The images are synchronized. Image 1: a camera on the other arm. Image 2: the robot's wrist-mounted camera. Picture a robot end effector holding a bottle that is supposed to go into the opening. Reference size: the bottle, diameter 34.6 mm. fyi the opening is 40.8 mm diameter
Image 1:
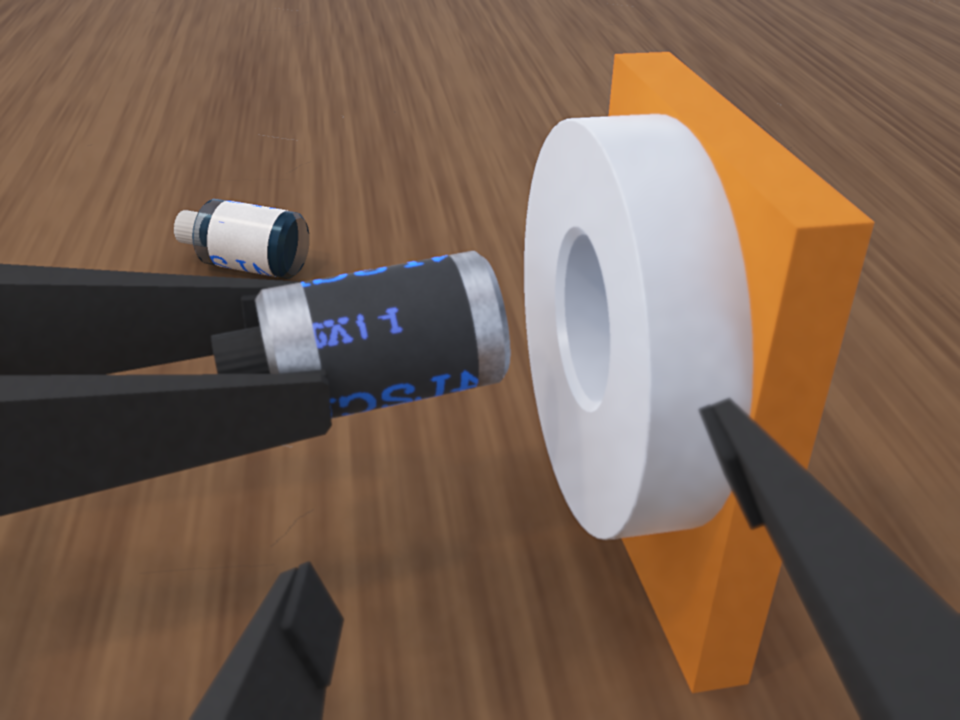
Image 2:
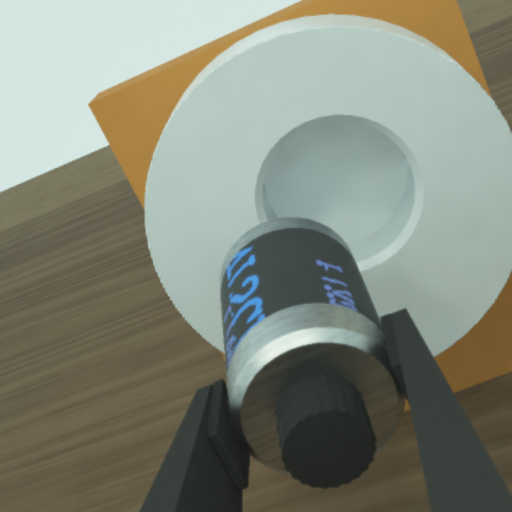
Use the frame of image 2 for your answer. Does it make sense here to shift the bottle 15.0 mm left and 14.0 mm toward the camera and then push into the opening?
Not yet. That move goes the wrong way. Swing the bottle's tail end 6° left and 3° toward the camera, pivoting on its leading end. Move the bottle 15.0 mm right and 14.0 mm toward the camera. Then slide it straight in.
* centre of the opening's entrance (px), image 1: (580, 319)
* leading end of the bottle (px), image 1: (492, 315)
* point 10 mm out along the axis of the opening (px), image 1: (540, 323)
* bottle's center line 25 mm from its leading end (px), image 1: (397, 334)
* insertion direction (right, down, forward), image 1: [0.98, -0.09, 0.18]
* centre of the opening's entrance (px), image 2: (339, 197)
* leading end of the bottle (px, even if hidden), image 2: (287, 277)
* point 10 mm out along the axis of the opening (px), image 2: (341, 210)
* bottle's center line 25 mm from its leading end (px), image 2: (299, 326)
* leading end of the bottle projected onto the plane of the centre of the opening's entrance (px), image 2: (287, 250)
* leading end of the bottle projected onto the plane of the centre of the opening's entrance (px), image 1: (557, 310)
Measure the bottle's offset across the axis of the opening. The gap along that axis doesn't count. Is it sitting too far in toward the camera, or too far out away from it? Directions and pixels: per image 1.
Too far out away from it
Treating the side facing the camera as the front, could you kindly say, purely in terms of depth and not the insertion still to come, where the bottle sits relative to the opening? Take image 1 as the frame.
Behind it
